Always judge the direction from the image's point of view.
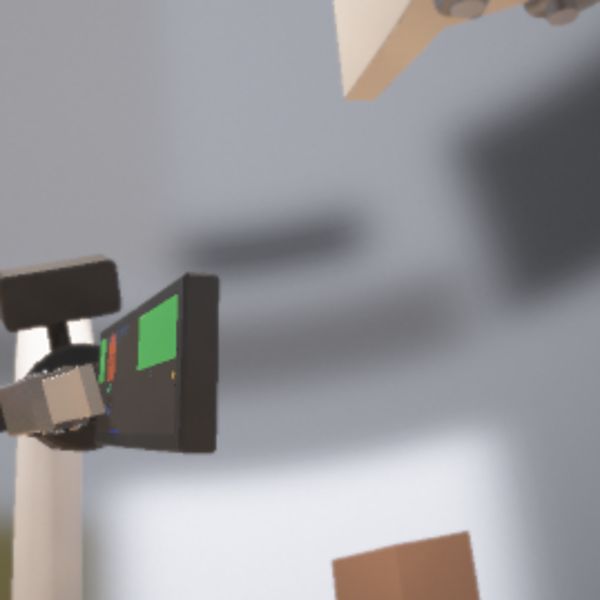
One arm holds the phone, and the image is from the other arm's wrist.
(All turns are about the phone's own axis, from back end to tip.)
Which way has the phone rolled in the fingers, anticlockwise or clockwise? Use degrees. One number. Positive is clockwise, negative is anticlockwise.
19
